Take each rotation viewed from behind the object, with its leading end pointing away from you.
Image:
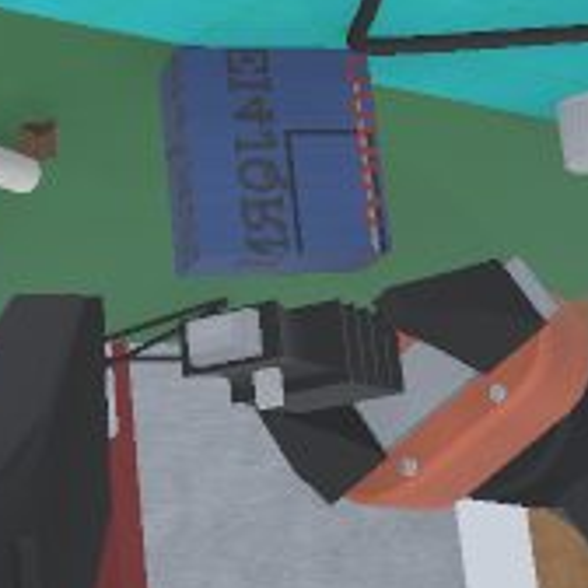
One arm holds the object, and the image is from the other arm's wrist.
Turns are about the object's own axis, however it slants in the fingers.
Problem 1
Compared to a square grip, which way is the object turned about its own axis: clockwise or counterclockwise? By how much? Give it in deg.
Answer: Counterclockwise, 29°
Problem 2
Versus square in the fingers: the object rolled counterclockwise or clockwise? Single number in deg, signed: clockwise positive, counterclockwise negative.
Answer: -29
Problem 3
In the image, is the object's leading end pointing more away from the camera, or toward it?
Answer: Toward
